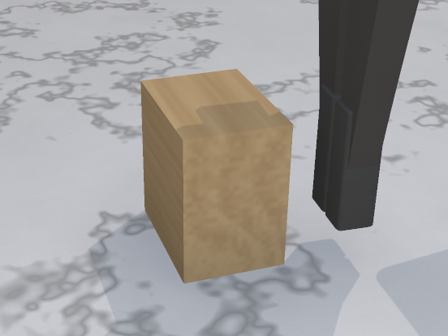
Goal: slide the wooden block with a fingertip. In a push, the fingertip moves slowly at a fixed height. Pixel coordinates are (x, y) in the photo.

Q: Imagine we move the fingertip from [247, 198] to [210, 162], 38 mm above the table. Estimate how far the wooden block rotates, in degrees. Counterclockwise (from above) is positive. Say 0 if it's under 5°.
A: -8
